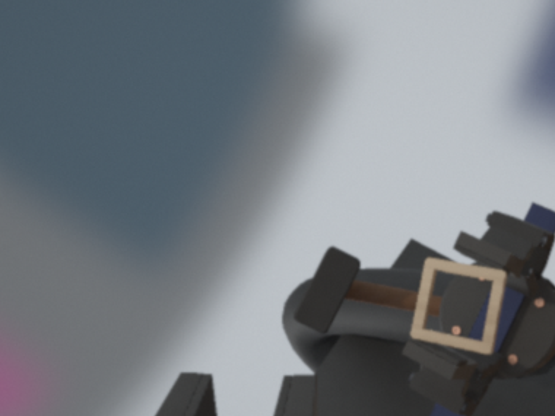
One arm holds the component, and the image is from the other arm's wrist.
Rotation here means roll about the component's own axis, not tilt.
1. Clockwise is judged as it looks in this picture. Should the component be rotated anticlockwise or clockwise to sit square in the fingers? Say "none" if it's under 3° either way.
Clockwise
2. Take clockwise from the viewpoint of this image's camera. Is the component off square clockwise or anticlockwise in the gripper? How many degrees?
Anticlockwise, 15.1°
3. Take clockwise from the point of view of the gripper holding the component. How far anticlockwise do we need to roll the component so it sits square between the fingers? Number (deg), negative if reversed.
15.1
